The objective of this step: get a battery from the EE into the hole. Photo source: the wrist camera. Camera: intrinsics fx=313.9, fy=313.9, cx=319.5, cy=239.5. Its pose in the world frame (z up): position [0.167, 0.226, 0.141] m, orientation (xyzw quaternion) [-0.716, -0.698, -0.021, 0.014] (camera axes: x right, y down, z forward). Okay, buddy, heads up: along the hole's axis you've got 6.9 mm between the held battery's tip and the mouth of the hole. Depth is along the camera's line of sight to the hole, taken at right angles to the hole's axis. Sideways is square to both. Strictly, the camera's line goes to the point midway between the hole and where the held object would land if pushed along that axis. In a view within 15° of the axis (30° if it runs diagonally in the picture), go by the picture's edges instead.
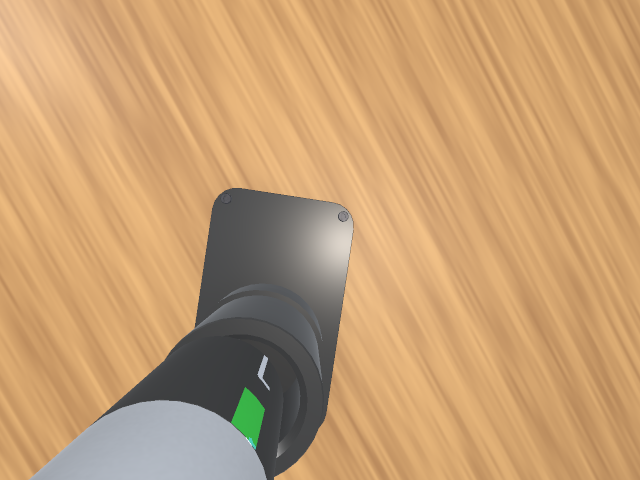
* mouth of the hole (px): (238, 402)
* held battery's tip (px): (217, 400)
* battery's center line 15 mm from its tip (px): (197, 439)
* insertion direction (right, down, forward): [-0.05, -0.01, 1.00]
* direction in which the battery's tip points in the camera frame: [-0.05, -0.01, 1.00]
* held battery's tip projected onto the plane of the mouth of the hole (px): (224, 387)
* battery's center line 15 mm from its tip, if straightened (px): (197, 439)
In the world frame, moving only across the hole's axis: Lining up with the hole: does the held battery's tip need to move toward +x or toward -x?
+x
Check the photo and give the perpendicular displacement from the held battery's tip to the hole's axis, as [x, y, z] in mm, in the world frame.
[4.3, 3.7, 0.0]
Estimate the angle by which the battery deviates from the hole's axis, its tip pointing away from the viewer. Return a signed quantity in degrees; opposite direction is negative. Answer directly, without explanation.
0
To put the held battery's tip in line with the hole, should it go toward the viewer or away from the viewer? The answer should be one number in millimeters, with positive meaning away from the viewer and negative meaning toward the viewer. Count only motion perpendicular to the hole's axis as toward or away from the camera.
2.2
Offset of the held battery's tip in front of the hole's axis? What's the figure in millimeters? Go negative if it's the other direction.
2.2
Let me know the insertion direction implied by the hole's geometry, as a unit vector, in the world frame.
[0.00, 0.00, -1.00]
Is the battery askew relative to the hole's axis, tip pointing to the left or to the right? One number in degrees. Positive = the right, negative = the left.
0
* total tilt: 0°
